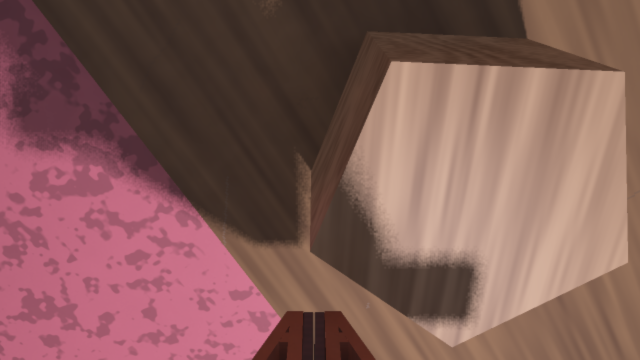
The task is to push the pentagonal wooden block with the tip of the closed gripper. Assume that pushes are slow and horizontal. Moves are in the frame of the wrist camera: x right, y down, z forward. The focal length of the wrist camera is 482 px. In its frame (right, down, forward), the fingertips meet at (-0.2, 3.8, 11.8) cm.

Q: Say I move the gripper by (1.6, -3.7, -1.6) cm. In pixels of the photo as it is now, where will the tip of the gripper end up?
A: (388, 188)

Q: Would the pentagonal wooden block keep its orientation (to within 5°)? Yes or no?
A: No
